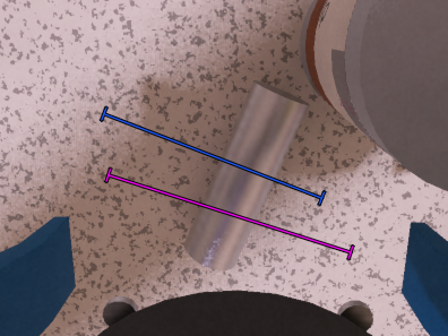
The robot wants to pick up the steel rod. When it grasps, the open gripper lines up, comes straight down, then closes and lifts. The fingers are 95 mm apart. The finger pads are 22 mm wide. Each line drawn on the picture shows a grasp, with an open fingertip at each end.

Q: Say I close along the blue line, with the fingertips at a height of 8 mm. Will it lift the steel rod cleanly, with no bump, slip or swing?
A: Yes
